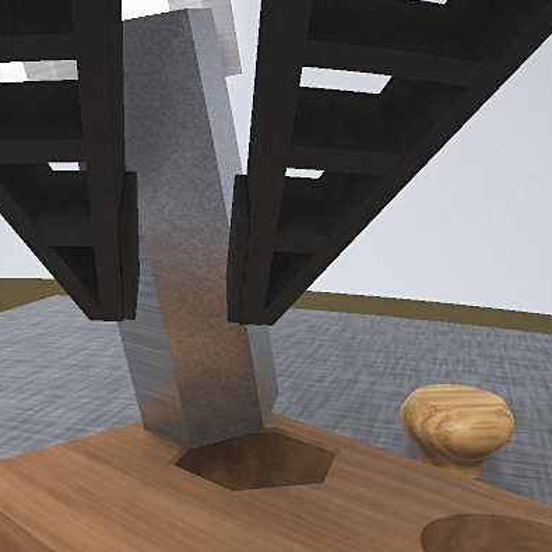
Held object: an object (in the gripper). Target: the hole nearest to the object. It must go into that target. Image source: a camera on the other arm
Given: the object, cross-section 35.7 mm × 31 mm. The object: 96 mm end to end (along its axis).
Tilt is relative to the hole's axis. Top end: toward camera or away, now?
toward
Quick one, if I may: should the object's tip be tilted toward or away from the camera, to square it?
Toward
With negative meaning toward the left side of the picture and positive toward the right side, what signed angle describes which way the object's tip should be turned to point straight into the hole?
-10°
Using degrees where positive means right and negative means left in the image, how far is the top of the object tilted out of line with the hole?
-10°
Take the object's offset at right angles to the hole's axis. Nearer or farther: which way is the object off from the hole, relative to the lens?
Farther
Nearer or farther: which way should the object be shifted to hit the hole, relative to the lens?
Nearer
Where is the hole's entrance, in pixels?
x=257, y=455
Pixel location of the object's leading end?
x=212, y=411
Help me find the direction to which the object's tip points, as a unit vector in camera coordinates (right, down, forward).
[0.19, 0.84, 0.51]
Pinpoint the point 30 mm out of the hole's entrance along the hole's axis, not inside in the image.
x=260, y=331
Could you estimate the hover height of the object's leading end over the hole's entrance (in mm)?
6.2
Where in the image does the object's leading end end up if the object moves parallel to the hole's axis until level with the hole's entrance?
x=212, y=433
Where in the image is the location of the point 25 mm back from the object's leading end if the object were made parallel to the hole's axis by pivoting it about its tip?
x=212, y=313
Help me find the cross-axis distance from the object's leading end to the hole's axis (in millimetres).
18.3
